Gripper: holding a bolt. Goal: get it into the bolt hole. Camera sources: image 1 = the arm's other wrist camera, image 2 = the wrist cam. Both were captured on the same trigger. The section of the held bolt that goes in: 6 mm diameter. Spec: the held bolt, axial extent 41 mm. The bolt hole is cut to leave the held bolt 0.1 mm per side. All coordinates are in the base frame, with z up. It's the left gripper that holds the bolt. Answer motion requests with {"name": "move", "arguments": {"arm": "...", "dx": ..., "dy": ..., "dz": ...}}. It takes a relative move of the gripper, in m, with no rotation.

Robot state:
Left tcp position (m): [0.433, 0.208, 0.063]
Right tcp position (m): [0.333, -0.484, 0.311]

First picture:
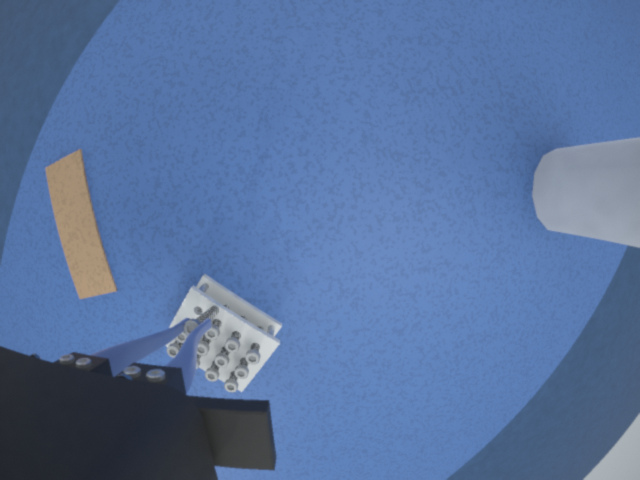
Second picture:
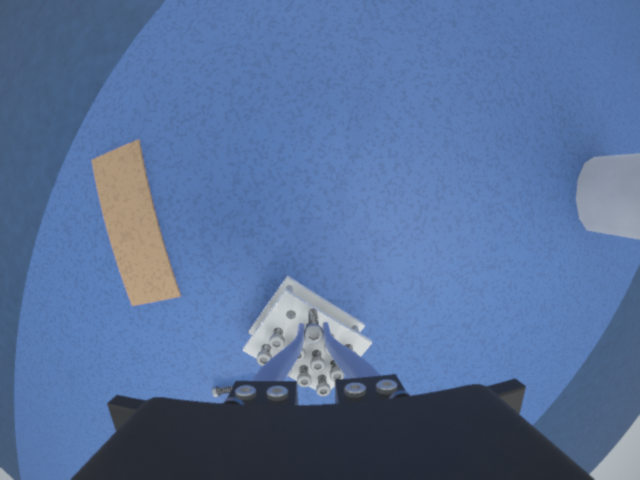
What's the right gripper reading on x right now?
0.333 m
